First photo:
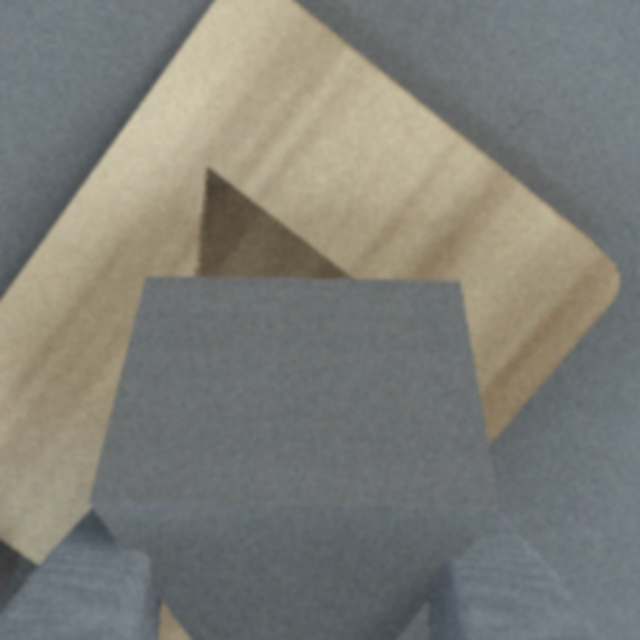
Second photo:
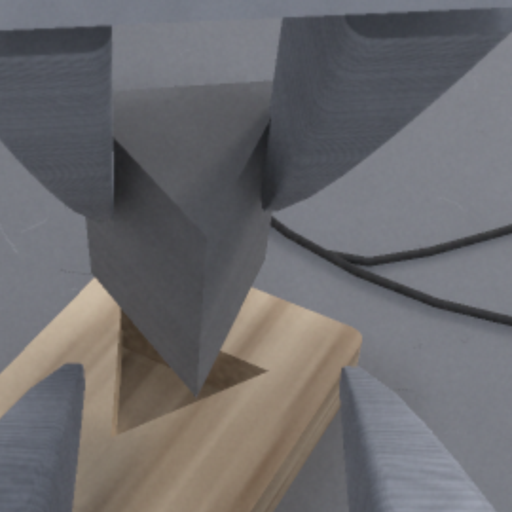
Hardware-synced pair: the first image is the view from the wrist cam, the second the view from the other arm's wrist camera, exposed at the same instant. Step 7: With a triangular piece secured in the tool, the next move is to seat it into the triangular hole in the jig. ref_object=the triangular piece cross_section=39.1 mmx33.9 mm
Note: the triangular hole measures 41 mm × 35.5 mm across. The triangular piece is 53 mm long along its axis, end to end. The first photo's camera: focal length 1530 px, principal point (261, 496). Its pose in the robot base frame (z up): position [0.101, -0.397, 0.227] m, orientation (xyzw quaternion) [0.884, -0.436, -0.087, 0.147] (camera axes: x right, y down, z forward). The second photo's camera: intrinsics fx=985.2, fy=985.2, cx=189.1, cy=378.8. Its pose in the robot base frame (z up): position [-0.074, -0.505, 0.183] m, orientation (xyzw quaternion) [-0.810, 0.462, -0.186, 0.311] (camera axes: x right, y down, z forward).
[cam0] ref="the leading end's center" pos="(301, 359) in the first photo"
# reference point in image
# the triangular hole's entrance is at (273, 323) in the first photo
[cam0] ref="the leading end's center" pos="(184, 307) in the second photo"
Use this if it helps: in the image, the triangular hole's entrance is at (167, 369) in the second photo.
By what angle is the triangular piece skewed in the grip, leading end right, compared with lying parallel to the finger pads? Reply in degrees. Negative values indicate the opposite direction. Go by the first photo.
1
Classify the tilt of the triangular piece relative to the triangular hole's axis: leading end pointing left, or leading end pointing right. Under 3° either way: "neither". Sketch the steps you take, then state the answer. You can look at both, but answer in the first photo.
Leading end at (301, 359)
50 mm back along its center line: (292, 584)
If it were straight, that would be at (301, 488)
The difference has a component of 7.4 px left
At about 10.09 px/mm, that's 7.4 / 10.09 = 0.7 mm
Its rear end leans asin(0.7 / 50) = 1° that way, so its leading end points right
So: neither
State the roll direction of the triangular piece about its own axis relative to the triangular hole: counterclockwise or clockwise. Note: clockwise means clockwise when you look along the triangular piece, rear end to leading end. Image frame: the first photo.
Counterclockwise
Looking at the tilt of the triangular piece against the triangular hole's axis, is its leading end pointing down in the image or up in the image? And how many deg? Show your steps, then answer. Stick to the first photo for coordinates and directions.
Leading end at (301, 359)
50 mm back along its center line: (292, 584)
If it were straight, that would be at (301, 488)
The difference has a component of 100.1 px down in the image
At about 9.42 px/mm, that's 100.1 / 9.42 = 10.6 mm
Its rear end leans asin(10.6 / 50) = 12° that way, so its leading end points up in the image
So: Up, 12°
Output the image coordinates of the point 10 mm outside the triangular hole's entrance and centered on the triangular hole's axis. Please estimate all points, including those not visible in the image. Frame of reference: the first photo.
(272, 340)
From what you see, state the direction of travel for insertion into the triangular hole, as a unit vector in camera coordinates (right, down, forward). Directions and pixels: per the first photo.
[0.03, -0.34, 0.94]
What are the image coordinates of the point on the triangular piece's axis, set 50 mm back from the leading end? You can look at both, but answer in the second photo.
(190, 145)
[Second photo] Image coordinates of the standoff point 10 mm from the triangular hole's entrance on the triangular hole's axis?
(166, 339)
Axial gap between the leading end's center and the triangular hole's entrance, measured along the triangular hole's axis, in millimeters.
19.5 mm
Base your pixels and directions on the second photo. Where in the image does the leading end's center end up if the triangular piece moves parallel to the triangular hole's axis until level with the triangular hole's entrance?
(183, 368)
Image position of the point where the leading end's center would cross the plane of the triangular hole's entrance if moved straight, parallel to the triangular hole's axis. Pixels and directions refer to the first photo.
(301, 324)
